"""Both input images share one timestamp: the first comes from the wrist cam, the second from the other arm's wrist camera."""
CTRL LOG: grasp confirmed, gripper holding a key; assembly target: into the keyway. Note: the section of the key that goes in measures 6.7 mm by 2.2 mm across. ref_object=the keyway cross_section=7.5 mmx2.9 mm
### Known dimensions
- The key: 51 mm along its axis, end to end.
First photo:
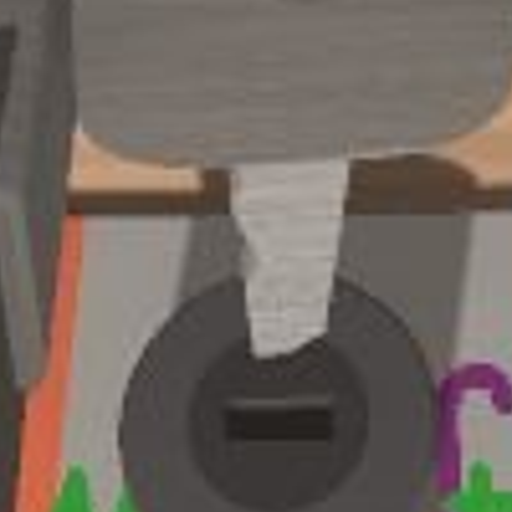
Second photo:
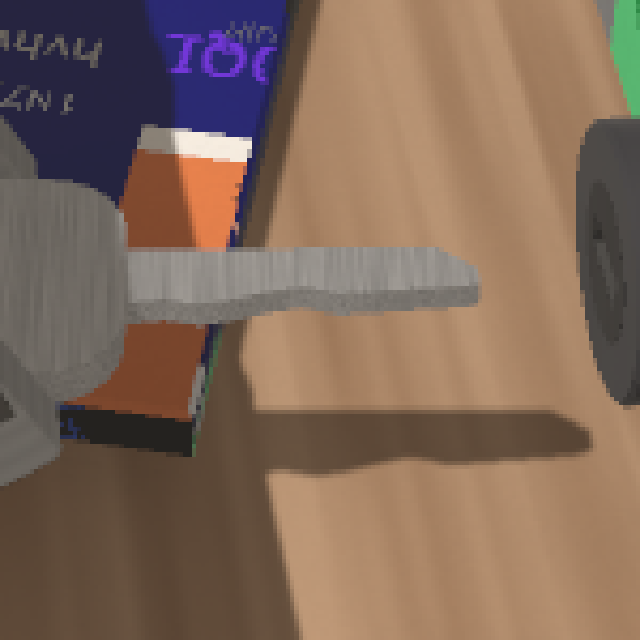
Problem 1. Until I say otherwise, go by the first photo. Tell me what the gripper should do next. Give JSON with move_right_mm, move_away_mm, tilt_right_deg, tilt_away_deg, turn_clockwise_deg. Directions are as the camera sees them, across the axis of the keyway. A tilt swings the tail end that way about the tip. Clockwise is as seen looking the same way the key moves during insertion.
{"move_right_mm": -0.2, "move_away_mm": -1.5, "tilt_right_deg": -6, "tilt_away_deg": 1, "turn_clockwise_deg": 6}
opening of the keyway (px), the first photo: [278, 419]
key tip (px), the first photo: [269, 338]
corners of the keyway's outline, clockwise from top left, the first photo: [225, 398], [333, 397], [332, 440], [223, 441]
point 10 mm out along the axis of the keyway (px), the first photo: [270, 361]
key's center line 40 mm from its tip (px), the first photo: [301, 20]
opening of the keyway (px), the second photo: [605, 262]
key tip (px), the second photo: [478, 286]
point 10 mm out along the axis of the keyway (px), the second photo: [480, 271]
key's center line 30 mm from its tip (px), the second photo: [95, 288]
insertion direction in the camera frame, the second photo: [0.99, -0.05, 0.12]
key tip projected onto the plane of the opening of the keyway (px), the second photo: [603, 276]
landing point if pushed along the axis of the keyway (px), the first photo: [278, 397]
